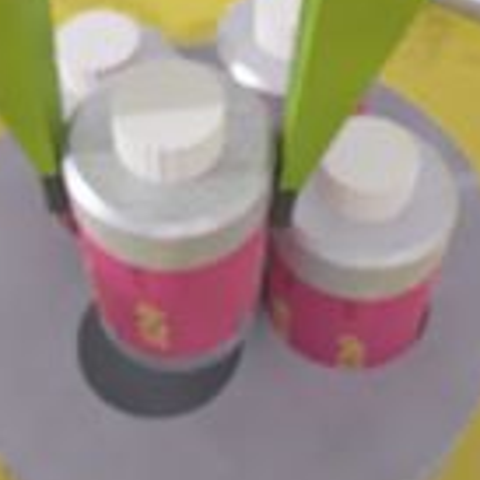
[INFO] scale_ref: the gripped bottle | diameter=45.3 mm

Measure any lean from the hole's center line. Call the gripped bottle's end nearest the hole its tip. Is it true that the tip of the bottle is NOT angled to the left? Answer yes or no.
no
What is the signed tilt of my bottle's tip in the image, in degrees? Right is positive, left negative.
-2°
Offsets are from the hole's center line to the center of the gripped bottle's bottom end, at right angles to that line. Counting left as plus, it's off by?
-6.6 mm
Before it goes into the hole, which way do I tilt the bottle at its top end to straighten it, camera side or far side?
Far side
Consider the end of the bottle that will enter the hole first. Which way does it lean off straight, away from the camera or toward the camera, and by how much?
Away from the camera, 6°
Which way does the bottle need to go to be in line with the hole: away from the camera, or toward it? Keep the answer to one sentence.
It needs to go toward the camera.
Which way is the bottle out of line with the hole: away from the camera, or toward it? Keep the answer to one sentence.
It is out of line away from the camera.
